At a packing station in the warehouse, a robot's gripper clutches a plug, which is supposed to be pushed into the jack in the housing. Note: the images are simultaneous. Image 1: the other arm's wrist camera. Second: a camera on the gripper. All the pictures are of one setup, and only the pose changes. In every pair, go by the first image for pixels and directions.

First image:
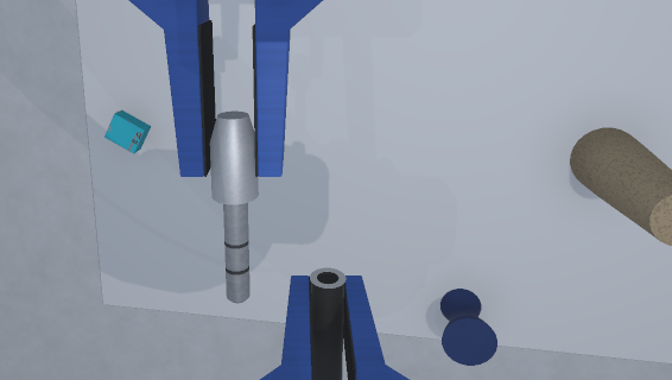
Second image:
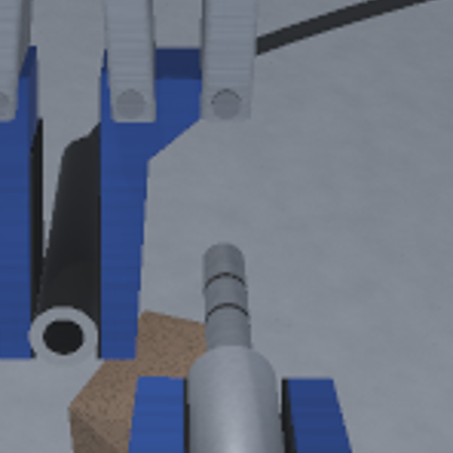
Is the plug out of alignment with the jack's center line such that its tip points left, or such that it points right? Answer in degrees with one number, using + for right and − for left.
0.0
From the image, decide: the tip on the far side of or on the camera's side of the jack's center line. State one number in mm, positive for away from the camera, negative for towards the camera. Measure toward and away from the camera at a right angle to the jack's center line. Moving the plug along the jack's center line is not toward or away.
-17.8
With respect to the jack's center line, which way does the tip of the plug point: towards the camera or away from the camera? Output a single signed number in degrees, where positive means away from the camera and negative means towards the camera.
0.0
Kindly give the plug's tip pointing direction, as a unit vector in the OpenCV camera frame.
[0.00, 0.98, 0.22]

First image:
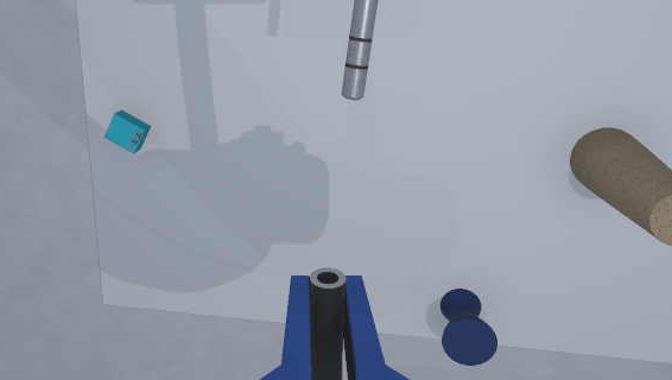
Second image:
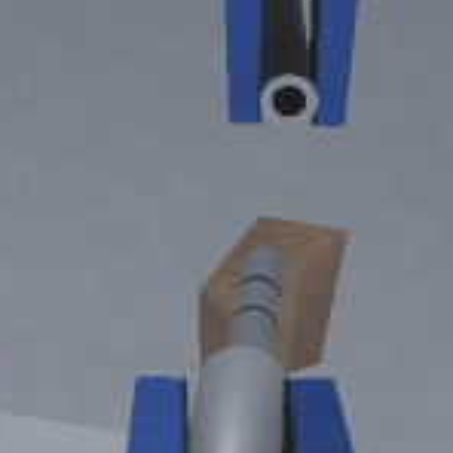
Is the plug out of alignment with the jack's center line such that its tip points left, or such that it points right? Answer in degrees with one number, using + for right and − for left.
-6.7
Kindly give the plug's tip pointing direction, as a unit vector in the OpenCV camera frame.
[-0.12, 0.97, 0.22]

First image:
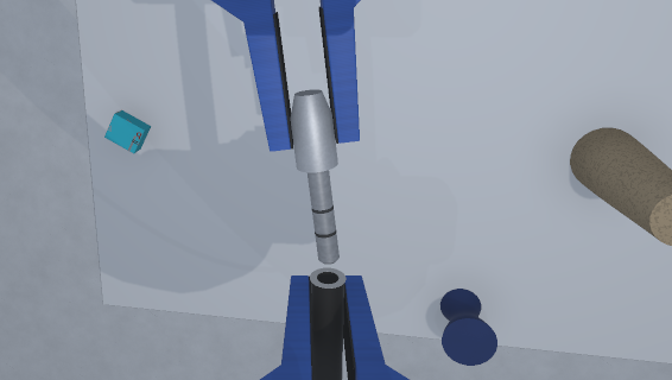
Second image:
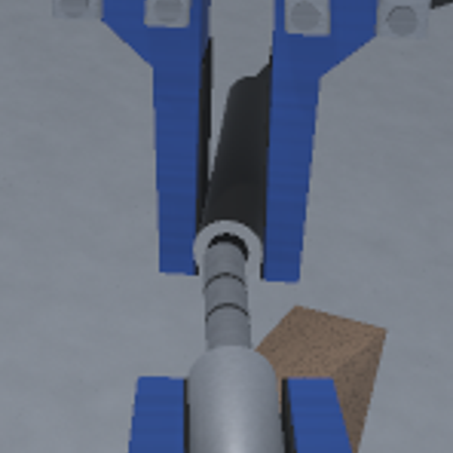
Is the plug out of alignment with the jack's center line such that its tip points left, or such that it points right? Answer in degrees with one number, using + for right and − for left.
+7.2
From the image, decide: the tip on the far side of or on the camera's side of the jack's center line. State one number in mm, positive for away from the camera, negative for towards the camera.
-3.8
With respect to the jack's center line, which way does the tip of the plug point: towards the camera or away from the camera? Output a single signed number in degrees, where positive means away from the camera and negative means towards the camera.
-0.9
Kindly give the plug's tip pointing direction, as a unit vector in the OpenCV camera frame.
[0.12, 0.97, 0.20]
